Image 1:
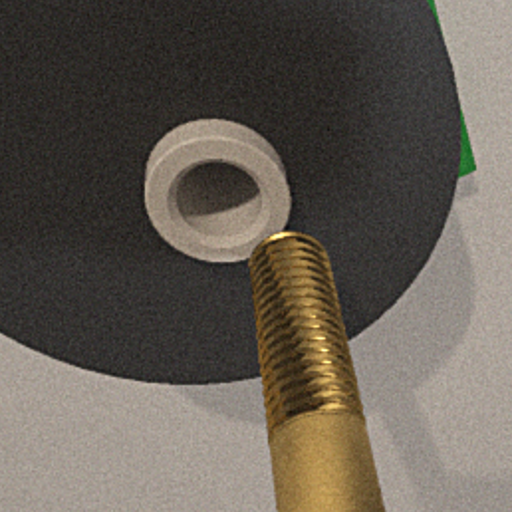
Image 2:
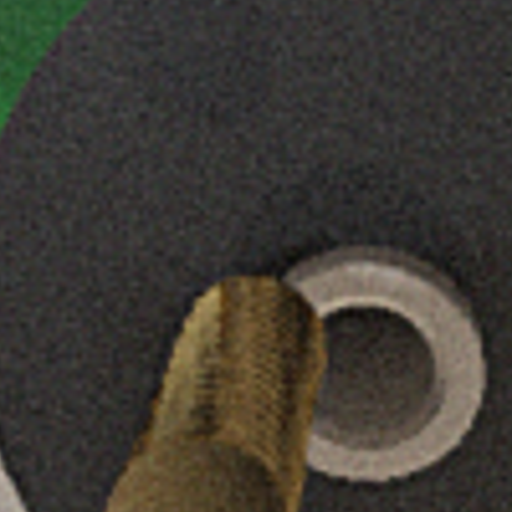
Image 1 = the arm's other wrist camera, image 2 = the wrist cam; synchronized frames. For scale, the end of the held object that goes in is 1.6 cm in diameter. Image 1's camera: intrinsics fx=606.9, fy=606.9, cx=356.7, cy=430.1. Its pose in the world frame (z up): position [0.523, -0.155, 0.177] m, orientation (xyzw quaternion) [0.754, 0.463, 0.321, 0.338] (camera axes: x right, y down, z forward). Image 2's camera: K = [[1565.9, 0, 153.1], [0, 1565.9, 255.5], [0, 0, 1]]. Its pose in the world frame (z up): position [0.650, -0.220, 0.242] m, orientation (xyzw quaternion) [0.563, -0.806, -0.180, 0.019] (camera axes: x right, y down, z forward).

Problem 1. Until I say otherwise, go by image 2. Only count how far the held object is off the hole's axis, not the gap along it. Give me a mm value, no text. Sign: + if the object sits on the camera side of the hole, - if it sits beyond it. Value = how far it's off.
5.5
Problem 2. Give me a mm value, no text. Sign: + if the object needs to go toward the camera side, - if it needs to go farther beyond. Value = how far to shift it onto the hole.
-5.5
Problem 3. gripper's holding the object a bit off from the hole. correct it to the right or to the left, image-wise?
to the right
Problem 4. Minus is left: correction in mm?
12.7 mm
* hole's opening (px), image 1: [219, 206]
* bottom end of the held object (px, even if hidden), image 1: [289, 262]
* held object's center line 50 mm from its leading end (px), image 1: [325, 480]
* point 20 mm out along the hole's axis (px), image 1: [225, 274]
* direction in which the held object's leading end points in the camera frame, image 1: [-0.17, -0.81, 0.57]
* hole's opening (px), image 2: [363, 374]
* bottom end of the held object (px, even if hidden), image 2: [256, 339]
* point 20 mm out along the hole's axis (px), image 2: [354, 447]
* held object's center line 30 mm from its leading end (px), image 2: [220, 456]
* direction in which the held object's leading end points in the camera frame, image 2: [0.17, -0.31, 0.93]
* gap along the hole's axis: 9.7 mm
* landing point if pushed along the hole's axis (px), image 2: [265, 309]
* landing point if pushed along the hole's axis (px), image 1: [284, 232]
